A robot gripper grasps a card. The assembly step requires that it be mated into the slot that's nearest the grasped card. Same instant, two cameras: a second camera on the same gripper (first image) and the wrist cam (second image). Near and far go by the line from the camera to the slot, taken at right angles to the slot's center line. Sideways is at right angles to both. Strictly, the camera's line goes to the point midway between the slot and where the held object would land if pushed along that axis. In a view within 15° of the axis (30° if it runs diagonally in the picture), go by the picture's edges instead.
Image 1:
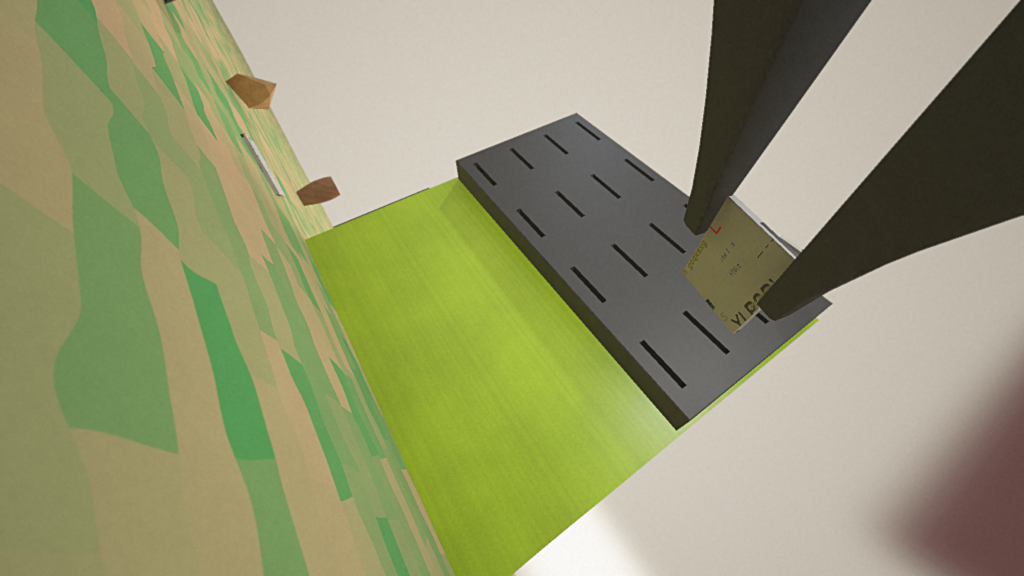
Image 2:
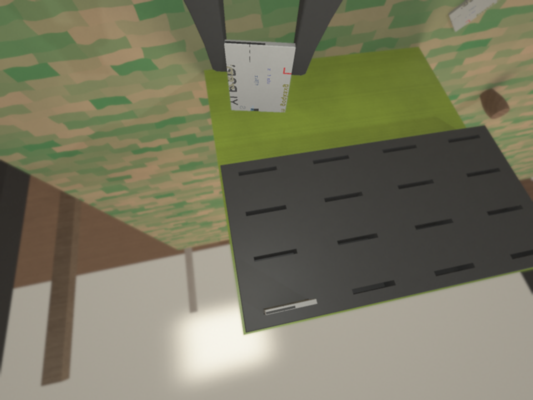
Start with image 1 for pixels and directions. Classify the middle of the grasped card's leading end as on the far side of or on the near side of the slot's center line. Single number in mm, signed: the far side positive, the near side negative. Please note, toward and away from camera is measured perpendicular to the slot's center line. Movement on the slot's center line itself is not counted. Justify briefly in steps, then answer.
Image 1: leading end at (708, 300), slot at (662, 363)
Image 2: leading end at (258, 109), slot at (257, 171)
Let g be the gap along the axis, d the offset away from image 1's camera, and s the offset to the right in image 1
s ≈ -0.9 mm
In image 1 it looks 23.7 mm out along the axis: 0.51 g + 0.86 d = 23.7
In image 2 it looks 27.6 mm out along the axis: 0.48 g - 0.8 d - 0.36 s = 27.6
Solving: g = 51.7 mm, d = -3.1 mm
Answer: -3.1
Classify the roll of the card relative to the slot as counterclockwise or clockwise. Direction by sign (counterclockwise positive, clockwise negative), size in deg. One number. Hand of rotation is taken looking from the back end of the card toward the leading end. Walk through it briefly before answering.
Across its leading end, its midline runs from (684, 271) to (735, 333)
Matched to the slot, that would run from (678, 274) to (741, 329)
So it's rolled about 12° clockwise
Answer: -12
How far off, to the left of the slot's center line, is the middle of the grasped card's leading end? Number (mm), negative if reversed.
0.9
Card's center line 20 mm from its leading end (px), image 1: (740, 259)
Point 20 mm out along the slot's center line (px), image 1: (679, 342)
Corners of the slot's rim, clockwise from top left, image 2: (238, 172), (276, 166), (277, 169), (238, 176)
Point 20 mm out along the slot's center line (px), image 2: (258, 154)
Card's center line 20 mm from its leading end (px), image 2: (259, 72)
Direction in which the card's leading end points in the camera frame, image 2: [-0.05, 0.37, 0.93]
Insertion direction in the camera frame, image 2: [-0.04, 0.37, 0.93]
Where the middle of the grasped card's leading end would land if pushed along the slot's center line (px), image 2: (257, 166)
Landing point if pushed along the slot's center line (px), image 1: (656, 366)
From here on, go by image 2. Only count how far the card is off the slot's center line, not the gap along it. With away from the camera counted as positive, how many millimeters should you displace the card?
-3.2 mm
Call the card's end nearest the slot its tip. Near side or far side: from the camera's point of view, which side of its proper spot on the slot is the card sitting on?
Far side
